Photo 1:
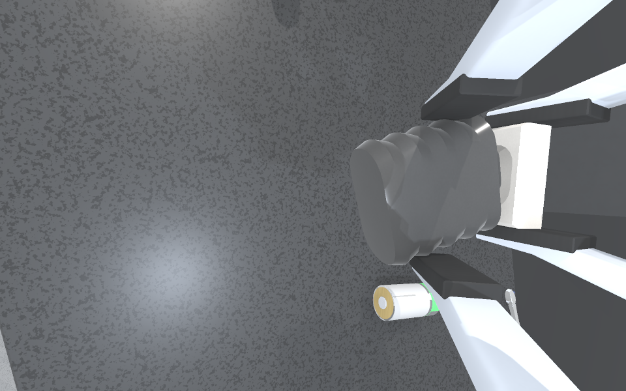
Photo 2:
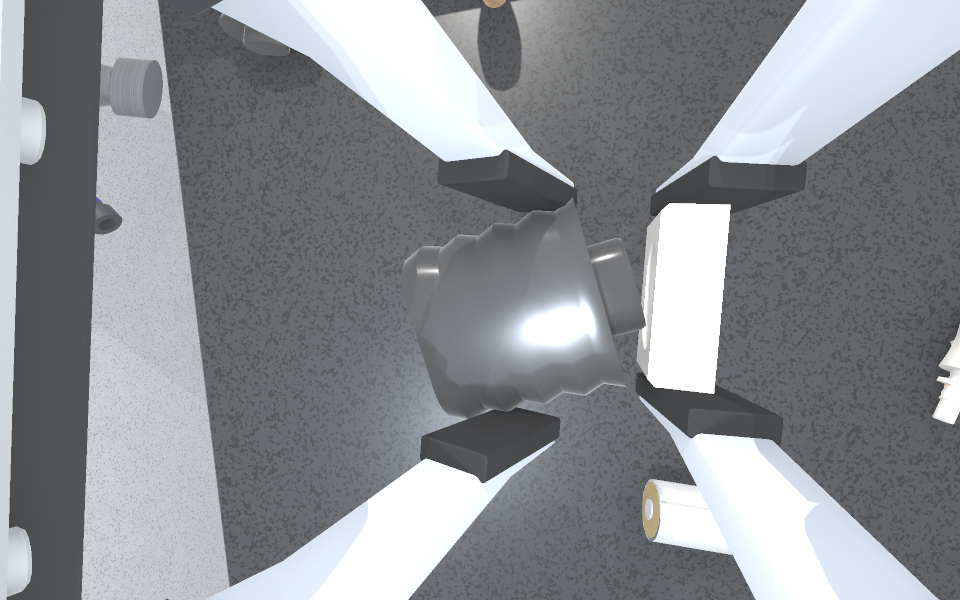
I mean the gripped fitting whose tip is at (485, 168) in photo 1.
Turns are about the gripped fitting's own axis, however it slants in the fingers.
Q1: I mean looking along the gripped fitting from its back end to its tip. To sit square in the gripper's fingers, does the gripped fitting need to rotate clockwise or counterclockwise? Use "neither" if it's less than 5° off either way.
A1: Counterclockwise
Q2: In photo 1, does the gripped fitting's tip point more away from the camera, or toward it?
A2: Away
